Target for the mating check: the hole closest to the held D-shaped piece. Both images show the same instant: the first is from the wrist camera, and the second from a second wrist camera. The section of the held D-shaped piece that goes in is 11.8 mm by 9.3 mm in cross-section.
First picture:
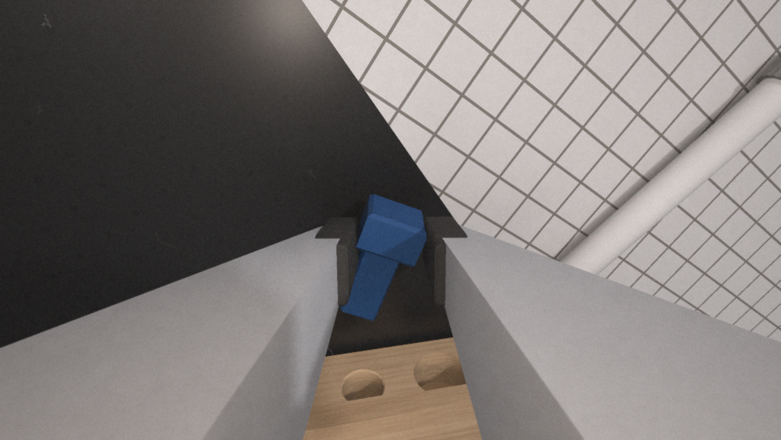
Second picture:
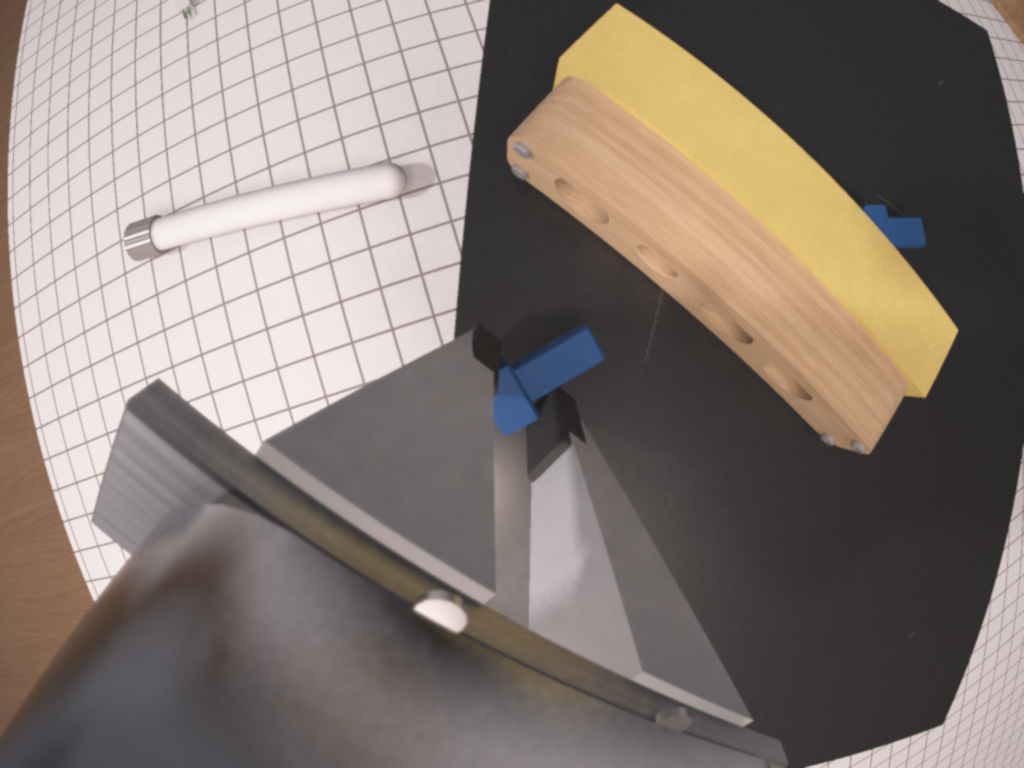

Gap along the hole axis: 0.0281 m
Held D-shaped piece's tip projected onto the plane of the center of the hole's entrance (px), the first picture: (360, 378)
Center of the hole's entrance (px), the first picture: (362, 386)
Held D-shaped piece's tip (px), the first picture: (357, 311)
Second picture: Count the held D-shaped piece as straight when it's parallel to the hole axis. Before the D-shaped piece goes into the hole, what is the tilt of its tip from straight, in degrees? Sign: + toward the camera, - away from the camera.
-3°
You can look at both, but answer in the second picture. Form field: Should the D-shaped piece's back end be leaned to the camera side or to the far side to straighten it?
The back end should be leaned 3° to the far side.
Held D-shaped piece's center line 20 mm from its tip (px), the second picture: (532, 377)
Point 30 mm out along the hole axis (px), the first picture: (359, 313)
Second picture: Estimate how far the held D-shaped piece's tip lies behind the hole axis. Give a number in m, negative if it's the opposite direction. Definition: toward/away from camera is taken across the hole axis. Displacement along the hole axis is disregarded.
0.0034
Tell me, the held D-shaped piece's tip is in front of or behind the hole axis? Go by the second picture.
Behind
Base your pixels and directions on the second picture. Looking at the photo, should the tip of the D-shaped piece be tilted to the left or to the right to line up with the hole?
To the left.
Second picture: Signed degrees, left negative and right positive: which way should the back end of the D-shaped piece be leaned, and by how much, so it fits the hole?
+21°
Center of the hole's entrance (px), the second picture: (656, 262)
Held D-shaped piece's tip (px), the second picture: (594, 340)
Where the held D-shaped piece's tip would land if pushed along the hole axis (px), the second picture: (653, 264)
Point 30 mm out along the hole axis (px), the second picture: (592, 345)
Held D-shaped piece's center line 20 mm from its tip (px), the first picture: (380, 256)
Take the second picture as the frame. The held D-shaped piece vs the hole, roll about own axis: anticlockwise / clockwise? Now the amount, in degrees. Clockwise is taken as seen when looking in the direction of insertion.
12 deg clockwise
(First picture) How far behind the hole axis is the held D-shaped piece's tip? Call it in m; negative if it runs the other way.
0.0034
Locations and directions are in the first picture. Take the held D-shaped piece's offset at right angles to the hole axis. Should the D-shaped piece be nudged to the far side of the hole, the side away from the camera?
No
